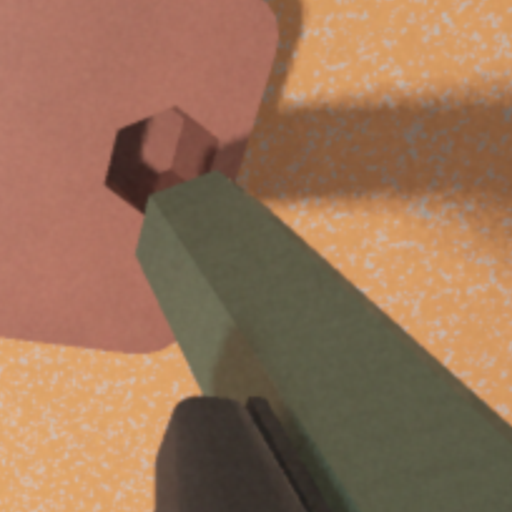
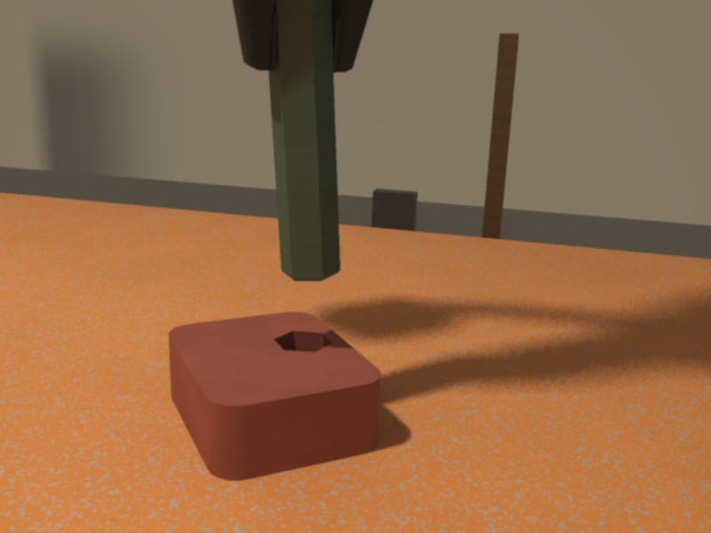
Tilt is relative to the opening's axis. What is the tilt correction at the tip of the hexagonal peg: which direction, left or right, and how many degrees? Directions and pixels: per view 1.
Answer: Left, 4°
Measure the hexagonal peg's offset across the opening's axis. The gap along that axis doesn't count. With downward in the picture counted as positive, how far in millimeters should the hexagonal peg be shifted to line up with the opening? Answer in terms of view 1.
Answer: -5.8 mm
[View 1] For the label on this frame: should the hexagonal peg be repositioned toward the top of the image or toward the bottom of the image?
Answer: Top
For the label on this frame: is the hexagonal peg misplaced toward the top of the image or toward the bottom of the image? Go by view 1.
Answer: Bottom
